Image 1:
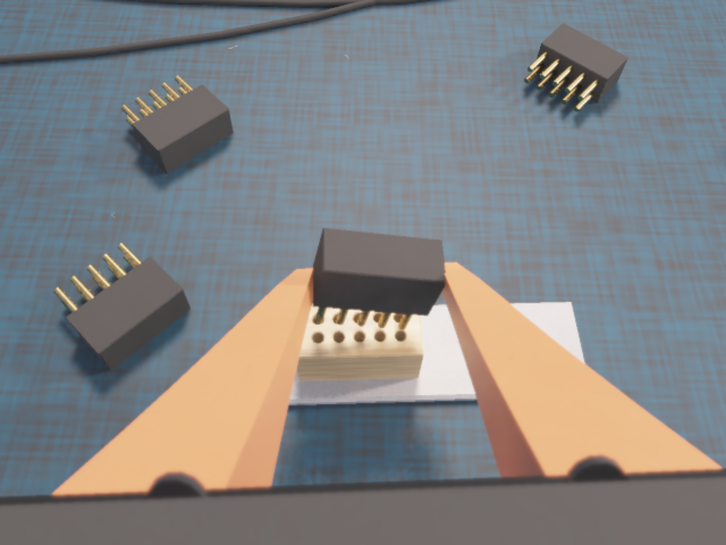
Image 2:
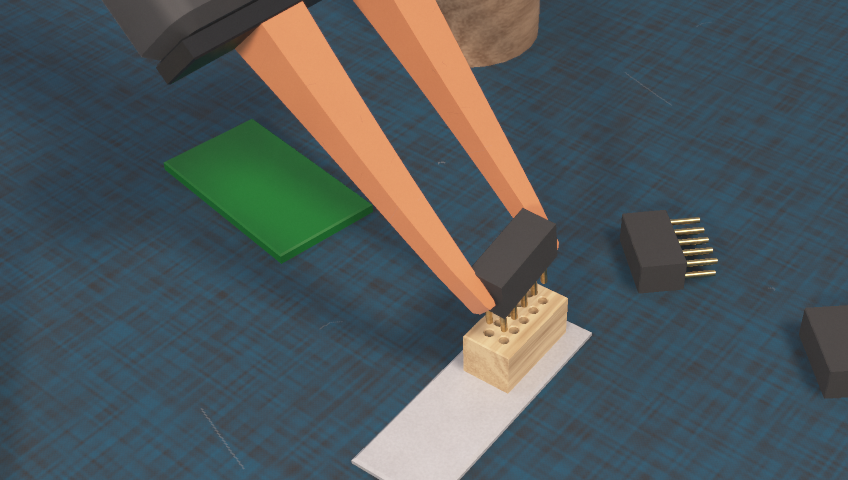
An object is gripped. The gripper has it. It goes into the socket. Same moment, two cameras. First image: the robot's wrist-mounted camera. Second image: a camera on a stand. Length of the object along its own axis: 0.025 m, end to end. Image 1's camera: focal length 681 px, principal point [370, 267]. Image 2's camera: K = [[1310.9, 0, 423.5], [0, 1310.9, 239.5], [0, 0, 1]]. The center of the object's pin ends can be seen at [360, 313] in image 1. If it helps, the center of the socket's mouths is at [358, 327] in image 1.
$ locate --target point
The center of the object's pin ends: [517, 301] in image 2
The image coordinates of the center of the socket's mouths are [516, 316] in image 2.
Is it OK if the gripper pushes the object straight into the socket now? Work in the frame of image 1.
Not yet. Swing the object's back end 10.7° left and 2.9° closer to the camera, pivoting on its bottom. Then guide it straight in.
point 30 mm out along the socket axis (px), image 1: [361, 262]
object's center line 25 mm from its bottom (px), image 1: [384, 255]
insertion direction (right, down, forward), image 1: [-0.03, 0.53, 0.85]
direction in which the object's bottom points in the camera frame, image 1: [-0.22, 0.55, 0.81]
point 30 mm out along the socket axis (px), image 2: [518, 238]
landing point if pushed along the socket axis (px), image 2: [516, 317]
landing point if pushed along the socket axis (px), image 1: [360, 326]

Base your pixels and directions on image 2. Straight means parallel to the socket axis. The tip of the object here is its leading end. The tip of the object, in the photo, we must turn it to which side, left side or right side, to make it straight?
left

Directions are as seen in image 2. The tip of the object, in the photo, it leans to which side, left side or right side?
right
